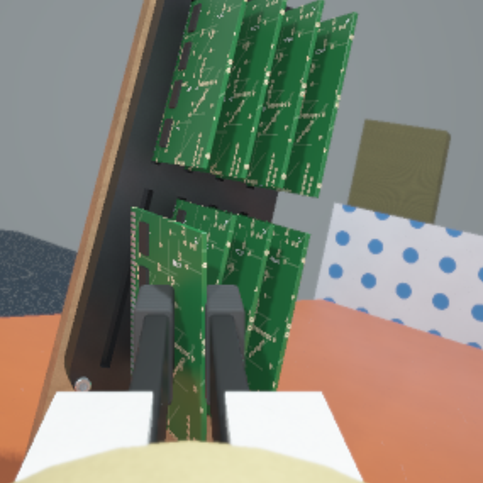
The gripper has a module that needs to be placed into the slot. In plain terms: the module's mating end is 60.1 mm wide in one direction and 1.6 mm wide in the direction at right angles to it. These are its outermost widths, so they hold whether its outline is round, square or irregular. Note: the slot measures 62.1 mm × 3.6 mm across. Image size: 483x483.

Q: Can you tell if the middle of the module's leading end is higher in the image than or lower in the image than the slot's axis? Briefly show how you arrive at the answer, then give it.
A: Leading end at (133, 297), slot at (127, 277)
Gap along the axis ≈ 10.3 mm
Pushed straight in, it lands at (125, 290)
Its miss has a component of 13.4 px toward the bottom of the picture
Scale that way ≈ 2.91 px/mm
Offset = 13.4 / 2.91 = 4.6 mm
So: Lower

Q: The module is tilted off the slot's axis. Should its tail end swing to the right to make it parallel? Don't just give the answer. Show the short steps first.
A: Leading end at (133, 297)
50 mm back along its center line: (200, 347)
If it were straight, that would be at (184, 344)
The difference has a component of 15.5 px to the right
At about 3.63 px/mm, that's 15.5 / 3.63 = 4.3 mm
Its tail end leans asin(4.3 / 50) = 5° that way, so its leading end points to the left
So: No

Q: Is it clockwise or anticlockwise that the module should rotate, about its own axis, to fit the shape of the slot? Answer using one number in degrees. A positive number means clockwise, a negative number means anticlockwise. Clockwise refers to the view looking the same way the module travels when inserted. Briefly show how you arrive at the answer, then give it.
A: Across its leading end, its midline runs from (133, 386) to (133, 209)
Matched to the slot, that would run from (111, 387) to (154, 211)
So it's rolled about 15° anticlockwise
So: 15
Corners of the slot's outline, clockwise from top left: (144, 188), (153, 190), (109, 368), (99, 367)
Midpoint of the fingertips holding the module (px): (188, 327)
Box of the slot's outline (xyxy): [99, 188, 153, 368]
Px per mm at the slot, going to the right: 2.8
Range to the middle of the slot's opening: 23.0 cm
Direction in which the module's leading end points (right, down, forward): [-0.43, 0.01, 0.90]
